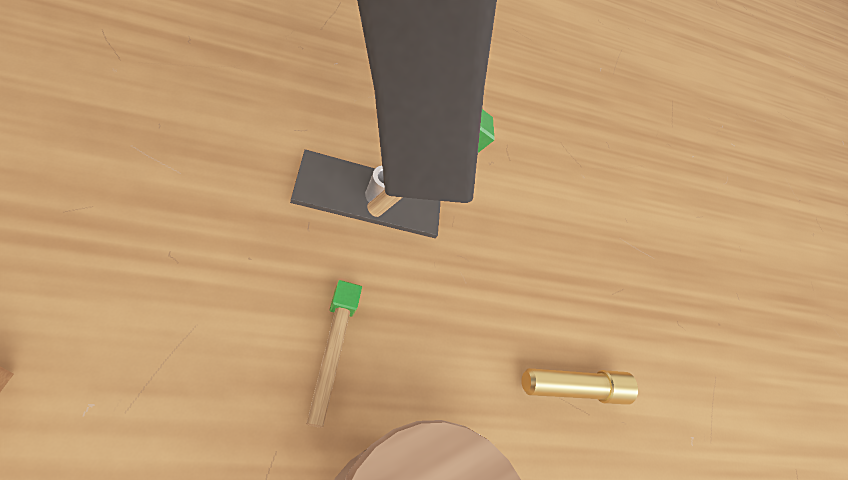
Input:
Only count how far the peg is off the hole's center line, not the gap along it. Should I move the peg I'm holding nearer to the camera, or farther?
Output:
I should move it farther.
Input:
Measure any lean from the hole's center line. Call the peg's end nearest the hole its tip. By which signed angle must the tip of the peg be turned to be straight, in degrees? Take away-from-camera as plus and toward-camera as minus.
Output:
+11°
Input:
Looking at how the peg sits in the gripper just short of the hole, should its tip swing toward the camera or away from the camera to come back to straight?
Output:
Its tip should swing 11° away from the camera.
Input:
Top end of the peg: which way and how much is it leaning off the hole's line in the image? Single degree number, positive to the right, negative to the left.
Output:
19°
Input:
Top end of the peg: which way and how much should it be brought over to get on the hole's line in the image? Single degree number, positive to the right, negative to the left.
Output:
-19°
